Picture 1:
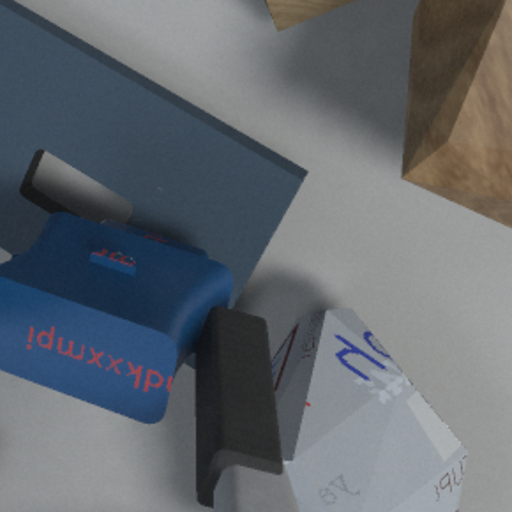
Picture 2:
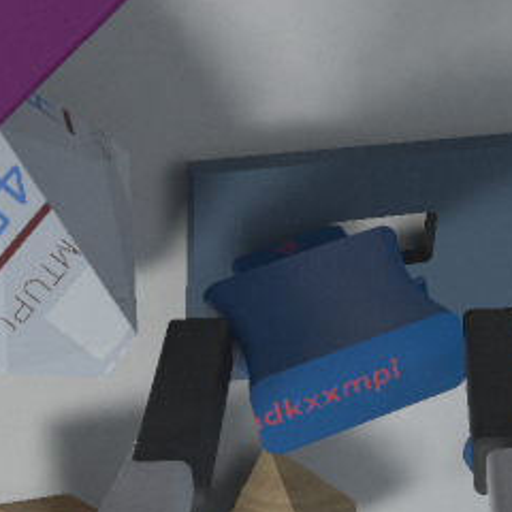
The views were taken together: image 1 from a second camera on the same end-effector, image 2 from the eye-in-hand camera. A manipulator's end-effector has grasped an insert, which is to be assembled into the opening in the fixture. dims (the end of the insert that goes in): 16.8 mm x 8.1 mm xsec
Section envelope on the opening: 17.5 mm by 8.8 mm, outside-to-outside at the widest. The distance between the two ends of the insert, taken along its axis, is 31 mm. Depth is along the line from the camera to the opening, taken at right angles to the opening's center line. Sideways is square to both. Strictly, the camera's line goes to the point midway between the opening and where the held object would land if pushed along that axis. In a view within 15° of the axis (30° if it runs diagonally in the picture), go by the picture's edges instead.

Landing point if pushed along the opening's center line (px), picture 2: (284, 253)
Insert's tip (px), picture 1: (152, 258)
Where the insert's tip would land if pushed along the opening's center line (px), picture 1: (158, 251)
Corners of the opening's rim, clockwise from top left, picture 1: (37, 146), (135, 205), (112, 252), (17, 193)
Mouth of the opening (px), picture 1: (75, 199)
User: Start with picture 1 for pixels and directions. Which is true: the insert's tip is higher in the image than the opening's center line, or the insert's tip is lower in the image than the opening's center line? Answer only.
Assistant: Lower
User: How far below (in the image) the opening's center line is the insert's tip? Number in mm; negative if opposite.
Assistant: +6.7
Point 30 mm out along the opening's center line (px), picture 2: (461, 352)
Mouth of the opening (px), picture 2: (381, 243)
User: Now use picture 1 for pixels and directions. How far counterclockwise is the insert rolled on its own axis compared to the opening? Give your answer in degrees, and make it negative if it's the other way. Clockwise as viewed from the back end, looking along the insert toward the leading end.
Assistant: +14.5
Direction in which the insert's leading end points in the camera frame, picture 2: [-0.39, -0.50, 0.77]
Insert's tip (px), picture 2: (290, 263)
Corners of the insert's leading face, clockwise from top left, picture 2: (231, 259), (337, 223), (347, 266), (243, 302)
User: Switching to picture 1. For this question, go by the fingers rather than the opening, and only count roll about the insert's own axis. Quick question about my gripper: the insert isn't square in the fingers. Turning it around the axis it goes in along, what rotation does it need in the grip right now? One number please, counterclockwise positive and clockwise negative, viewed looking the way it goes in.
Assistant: -7.2°
